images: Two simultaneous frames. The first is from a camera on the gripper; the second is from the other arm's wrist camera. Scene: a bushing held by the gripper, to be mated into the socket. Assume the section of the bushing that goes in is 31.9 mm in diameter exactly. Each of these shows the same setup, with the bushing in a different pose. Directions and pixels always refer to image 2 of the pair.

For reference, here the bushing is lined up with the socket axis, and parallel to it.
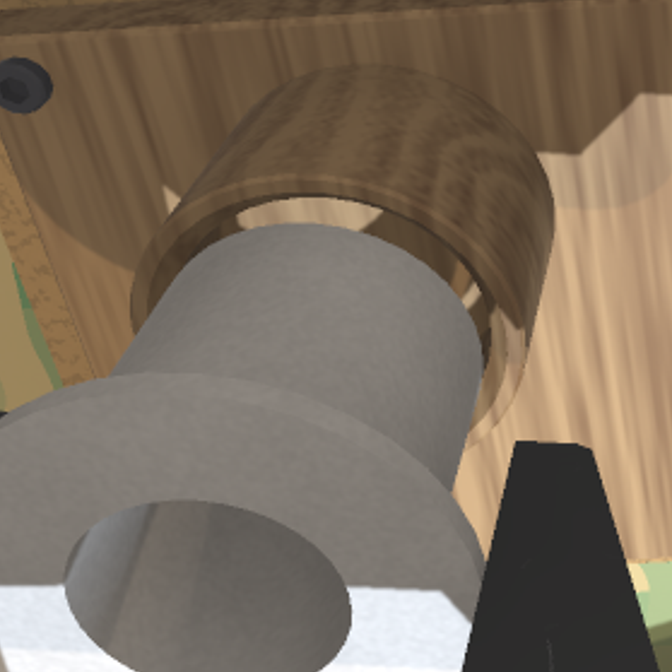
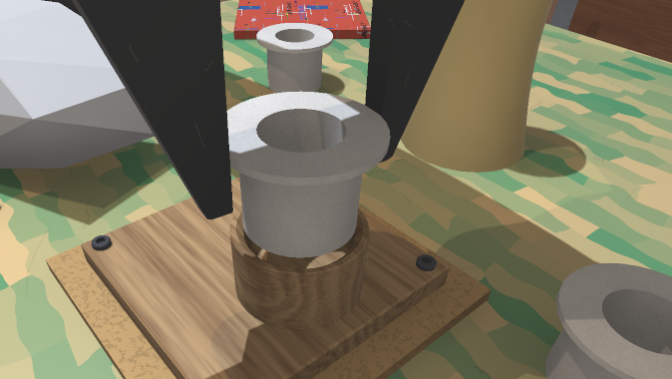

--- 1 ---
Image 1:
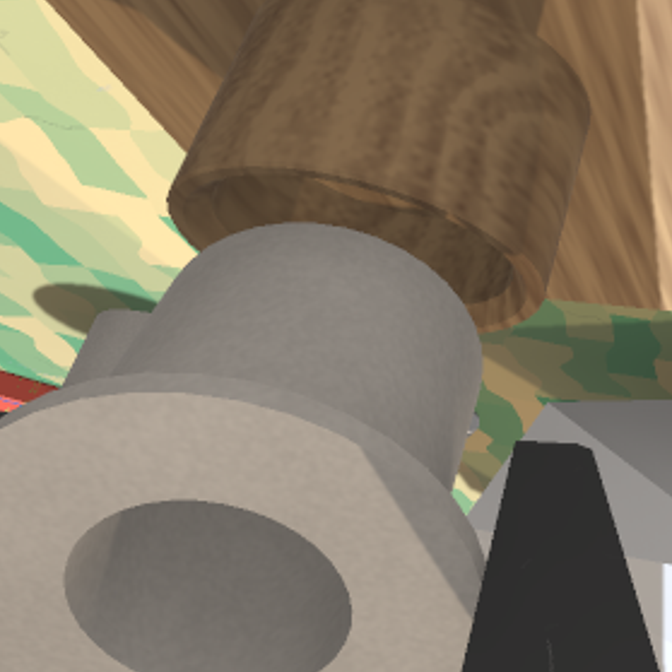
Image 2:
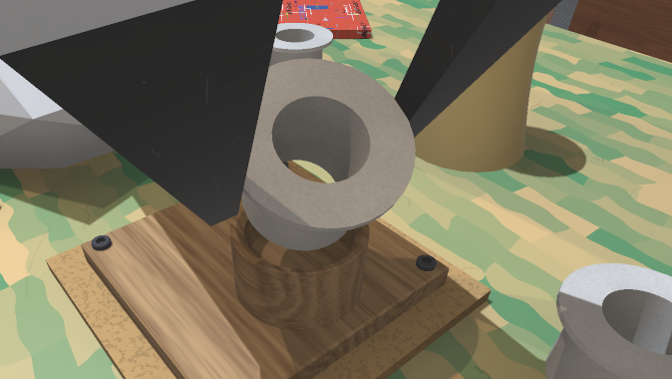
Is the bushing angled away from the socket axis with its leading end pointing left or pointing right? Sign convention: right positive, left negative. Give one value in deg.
-9
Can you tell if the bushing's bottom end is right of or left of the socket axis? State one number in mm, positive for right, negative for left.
0.1
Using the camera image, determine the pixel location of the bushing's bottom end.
[300, 195]
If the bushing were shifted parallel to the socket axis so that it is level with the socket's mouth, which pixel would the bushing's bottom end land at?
[299, 225]

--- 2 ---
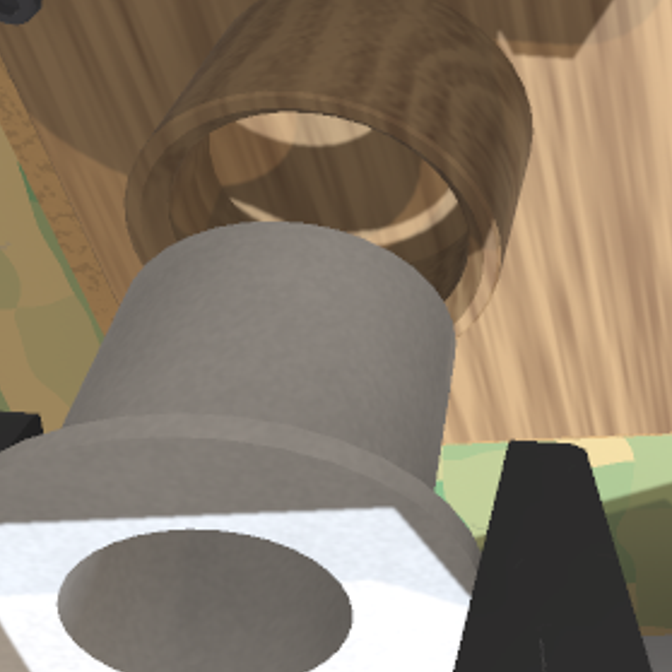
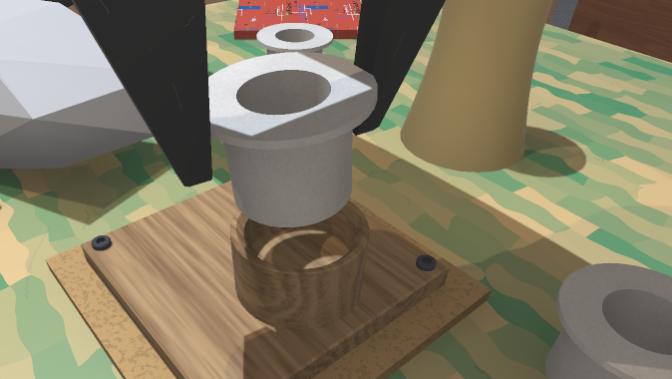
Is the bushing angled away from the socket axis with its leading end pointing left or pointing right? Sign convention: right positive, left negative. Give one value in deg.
5
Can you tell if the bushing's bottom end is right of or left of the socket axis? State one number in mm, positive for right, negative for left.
-2.1
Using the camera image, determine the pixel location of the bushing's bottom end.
[292, 188]
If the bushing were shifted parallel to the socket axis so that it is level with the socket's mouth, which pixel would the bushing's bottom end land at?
[292, 223]

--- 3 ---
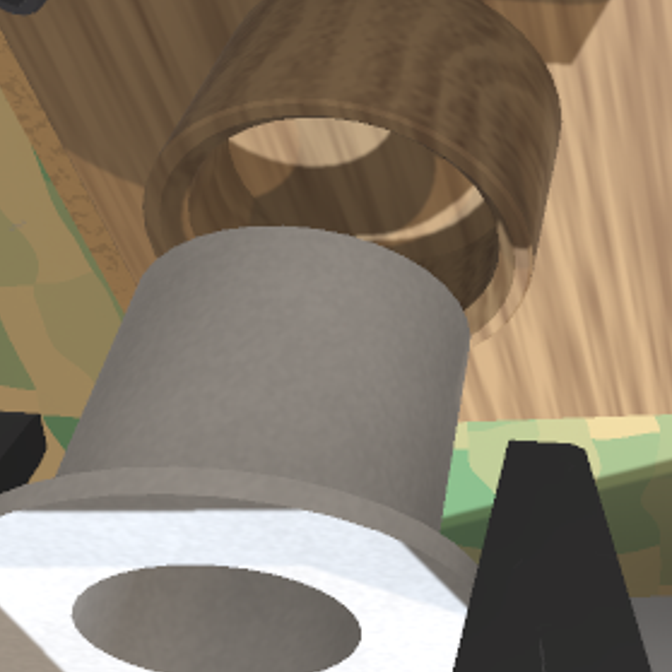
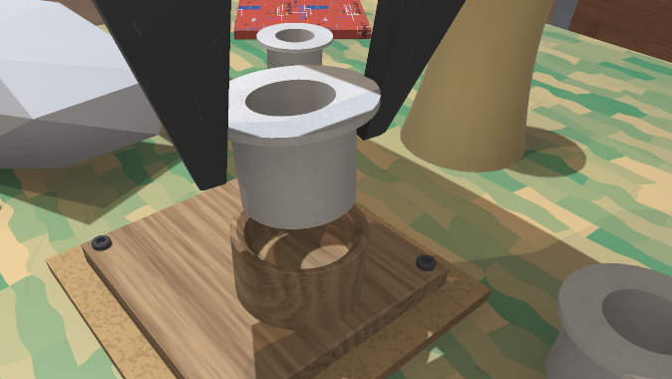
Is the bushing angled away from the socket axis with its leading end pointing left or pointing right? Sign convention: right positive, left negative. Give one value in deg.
5
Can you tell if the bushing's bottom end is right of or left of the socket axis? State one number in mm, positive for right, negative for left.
-0.3
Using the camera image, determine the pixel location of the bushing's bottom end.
[298, 194]
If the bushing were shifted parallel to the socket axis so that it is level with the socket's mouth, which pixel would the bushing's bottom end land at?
[298, 219]
